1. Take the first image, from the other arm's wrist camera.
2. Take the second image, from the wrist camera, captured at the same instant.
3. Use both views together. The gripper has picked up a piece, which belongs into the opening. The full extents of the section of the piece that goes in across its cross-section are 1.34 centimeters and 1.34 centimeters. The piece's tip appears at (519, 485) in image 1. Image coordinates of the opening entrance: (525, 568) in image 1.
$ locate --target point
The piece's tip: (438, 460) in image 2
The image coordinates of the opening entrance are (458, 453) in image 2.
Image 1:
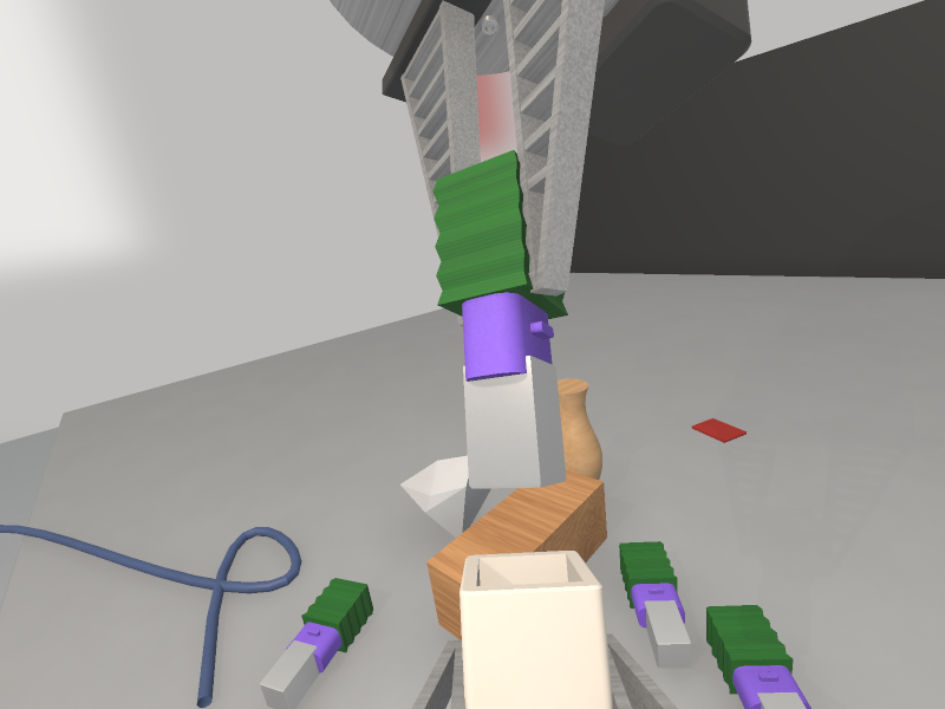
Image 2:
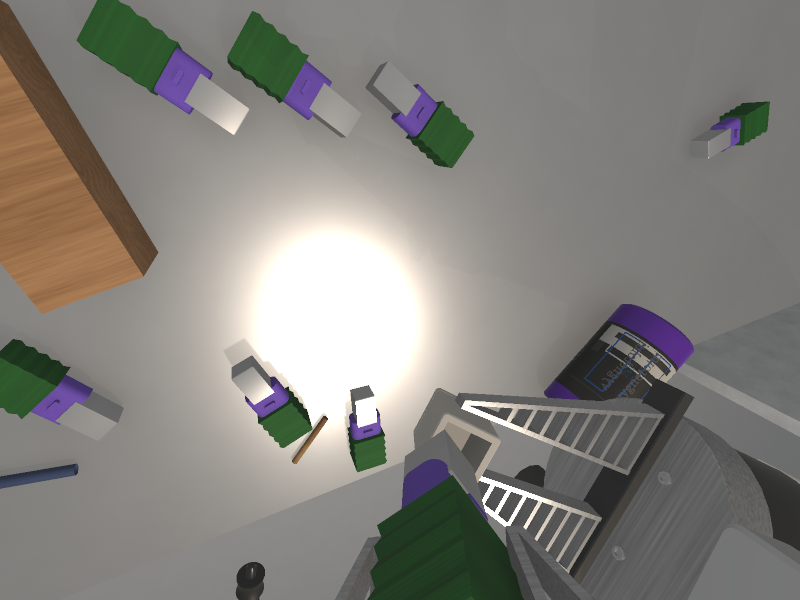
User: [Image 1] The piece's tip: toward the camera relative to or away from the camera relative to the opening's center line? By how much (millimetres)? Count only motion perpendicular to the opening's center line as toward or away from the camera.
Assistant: Away, 8.4 mm

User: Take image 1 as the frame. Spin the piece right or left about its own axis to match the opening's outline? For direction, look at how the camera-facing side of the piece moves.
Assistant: Right

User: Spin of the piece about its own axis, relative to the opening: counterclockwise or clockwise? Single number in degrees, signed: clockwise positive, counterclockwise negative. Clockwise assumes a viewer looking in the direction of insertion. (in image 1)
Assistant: 27

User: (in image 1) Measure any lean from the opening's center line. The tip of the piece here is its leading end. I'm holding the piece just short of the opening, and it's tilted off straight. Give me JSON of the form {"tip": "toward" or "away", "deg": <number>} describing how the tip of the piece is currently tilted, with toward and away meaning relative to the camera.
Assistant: {"tip": "toward", "deg": 3}

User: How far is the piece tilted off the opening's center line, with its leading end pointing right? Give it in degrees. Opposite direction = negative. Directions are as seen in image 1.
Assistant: 0

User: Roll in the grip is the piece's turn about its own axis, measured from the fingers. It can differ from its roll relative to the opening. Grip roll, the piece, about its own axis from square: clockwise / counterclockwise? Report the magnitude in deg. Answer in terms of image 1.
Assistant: Counterclockwise, 31°

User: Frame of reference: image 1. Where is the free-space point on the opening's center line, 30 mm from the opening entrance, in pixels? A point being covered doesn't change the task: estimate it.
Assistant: (512, 380)

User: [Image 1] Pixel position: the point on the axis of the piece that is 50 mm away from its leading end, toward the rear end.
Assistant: (501, 230)

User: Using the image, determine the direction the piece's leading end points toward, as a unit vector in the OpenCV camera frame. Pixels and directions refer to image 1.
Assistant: [0.05, 0.98, -0.21]

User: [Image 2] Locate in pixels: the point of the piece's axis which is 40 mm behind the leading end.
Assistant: (452, 574)

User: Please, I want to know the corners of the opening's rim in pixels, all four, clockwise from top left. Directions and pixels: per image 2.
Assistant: (448, 421), (492, 443), (468, 485), (424, 464)

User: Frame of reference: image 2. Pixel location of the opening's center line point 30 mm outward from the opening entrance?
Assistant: (478, 518)

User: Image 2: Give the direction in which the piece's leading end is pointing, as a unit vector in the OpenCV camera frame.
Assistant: [0.04, -0.09, 1.00]

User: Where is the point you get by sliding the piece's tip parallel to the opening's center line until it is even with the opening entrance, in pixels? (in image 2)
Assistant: (434, 440)

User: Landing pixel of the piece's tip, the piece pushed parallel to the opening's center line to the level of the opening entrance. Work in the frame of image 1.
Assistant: (524, 554)
